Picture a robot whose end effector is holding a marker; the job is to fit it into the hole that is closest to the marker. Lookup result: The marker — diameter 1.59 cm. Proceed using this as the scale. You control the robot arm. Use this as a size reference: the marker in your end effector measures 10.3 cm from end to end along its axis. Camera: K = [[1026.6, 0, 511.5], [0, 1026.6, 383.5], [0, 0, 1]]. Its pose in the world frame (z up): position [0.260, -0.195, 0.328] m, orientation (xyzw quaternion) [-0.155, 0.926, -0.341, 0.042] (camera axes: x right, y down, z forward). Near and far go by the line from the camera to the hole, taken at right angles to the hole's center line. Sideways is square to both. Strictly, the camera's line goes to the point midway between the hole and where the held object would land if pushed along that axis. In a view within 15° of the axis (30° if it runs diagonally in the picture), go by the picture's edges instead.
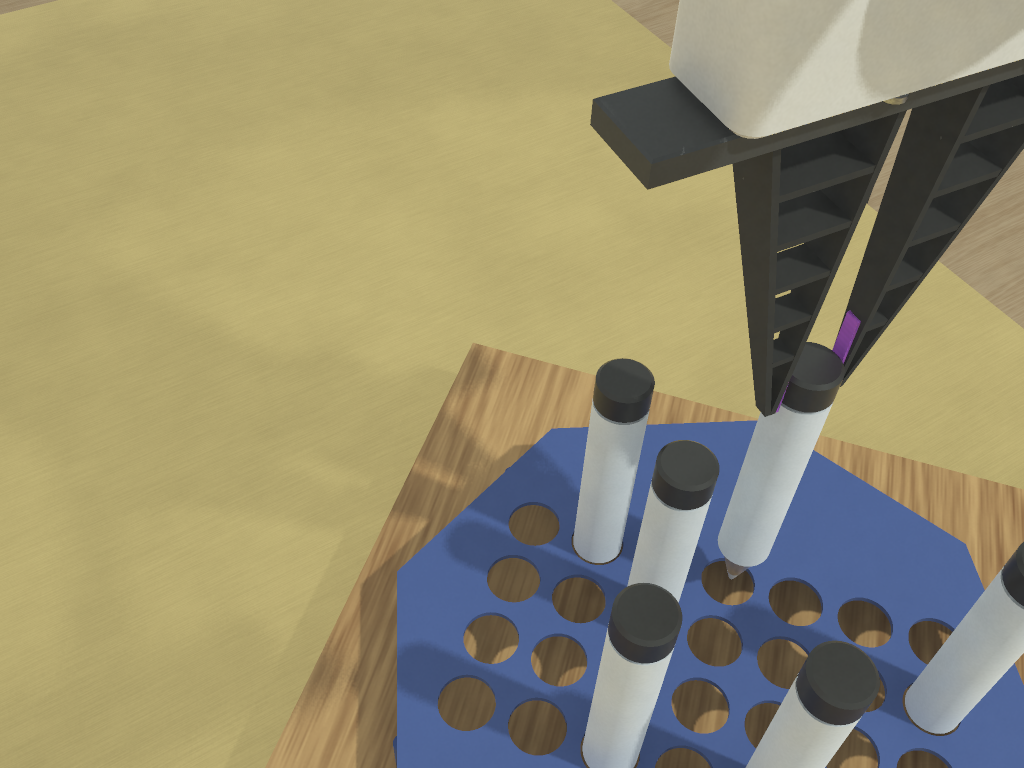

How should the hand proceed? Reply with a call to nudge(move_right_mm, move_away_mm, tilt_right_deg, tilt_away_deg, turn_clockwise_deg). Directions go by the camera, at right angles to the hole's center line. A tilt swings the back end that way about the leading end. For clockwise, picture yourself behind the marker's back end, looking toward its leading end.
nudge(-0.5, 0.0, 0, 0, 0)
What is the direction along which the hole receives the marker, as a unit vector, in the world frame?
[0.00, 0.00, -1.00]
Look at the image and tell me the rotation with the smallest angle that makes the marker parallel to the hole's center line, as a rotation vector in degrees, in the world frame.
[0, 0, 0]
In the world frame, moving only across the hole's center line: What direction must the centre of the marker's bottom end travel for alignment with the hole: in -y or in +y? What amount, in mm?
0 mm
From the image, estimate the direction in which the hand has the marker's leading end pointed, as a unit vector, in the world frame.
[0.00, 0.00, -1.00]
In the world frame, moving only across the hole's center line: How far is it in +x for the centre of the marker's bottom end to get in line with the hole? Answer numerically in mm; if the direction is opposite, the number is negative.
0
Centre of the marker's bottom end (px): (731,577)
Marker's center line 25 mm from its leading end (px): (747,535)
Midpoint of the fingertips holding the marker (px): (799,395)
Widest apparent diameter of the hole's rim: 55 px
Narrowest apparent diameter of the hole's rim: 45 px
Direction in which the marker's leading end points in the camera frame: [-0.03, 0.65, 0.76]
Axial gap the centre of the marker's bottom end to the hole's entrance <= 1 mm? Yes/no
No
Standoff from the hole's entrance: 3 mm
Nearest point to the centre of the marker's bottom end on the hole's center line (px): (729,576)
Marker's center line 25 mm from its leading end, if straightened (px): (747,535)
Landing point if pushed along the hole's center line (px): (729,581)
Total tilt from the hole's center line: 0°
